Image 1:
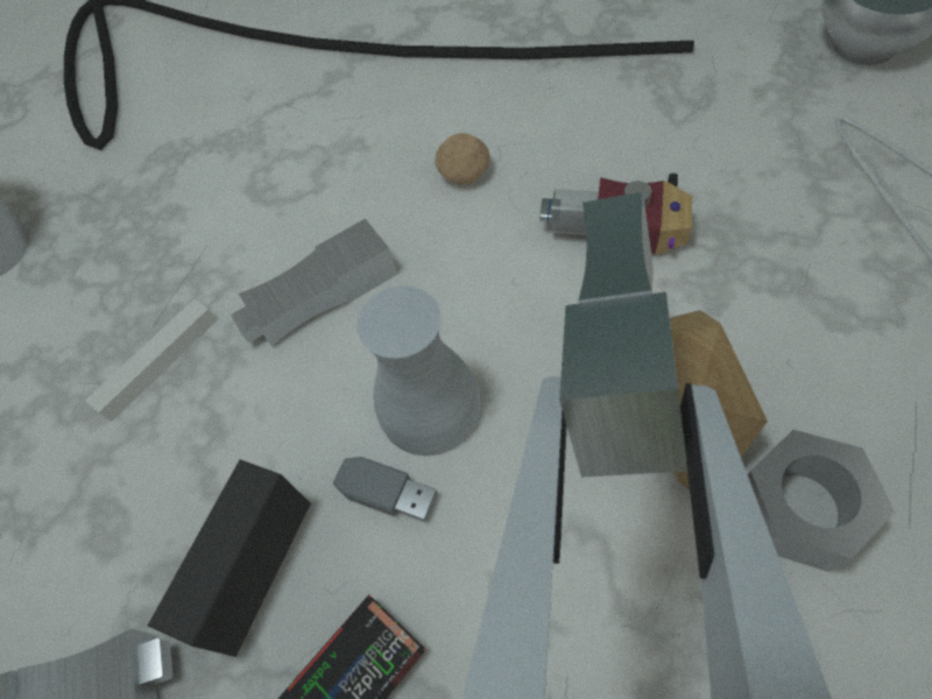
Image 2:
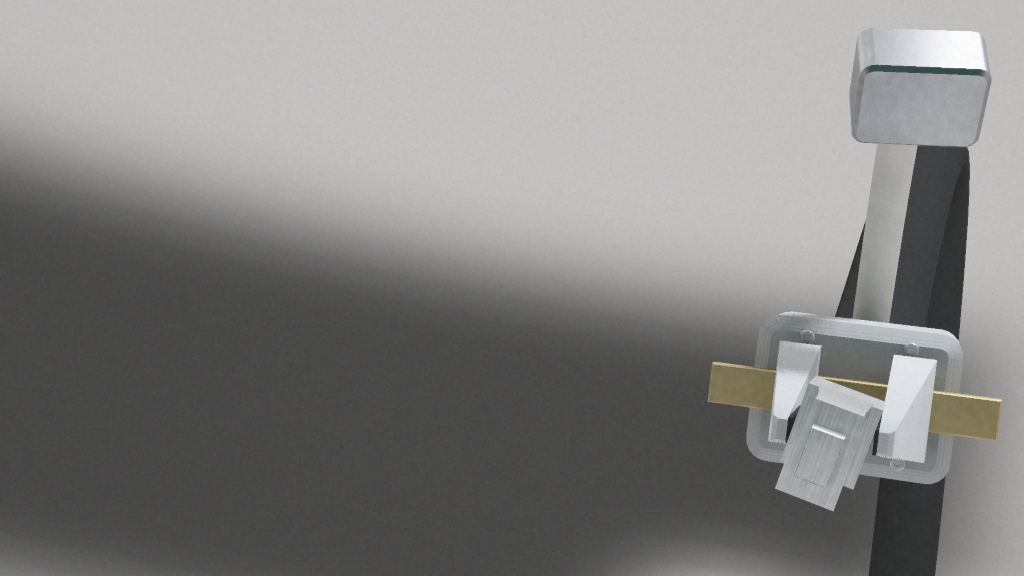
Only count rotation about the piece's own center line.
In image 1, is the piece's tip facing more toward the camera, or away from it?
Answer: Away
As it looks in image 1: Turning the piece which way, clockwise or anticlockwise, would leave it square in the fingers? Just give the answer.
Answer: Clockwise
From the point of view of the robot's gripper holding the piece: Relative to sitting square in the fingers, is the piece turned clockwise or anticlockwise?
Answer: Anticlockwise
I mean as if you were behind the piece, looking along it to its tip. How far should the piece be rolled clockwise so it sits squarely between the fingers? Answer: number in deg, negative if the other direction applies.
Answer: 13
